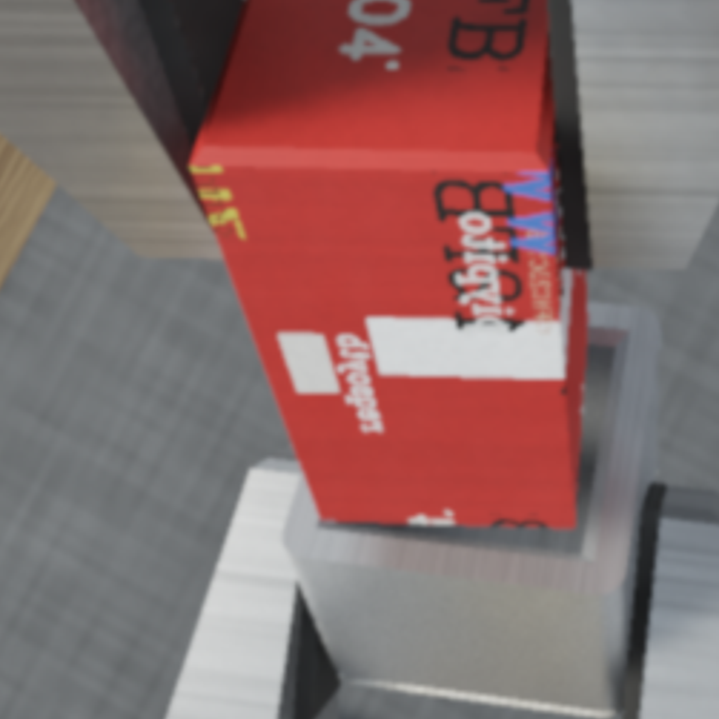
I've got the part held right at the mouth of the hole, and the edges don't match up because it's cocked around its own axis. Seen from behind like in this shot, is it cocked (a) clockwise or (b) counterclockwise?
b
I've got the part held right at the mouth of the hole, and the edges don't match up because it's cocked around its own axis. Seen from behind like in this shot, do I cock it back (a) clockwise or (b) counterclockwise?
a
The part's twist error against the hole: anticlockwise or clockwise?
The twist error is anticlockwise.
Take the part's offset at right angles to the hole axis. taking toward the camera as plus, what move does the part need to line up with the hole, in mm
-5 mm
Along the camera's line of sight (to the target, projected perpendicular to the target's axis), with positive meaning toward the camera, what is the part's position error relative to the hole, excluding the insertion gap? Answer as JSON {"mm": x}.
{"mm": 5}
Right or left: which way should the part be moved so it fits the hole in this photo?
right
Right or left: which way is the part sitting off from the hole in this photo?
left
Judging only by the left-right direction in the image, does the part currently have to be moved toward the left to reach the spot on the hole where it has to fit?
No
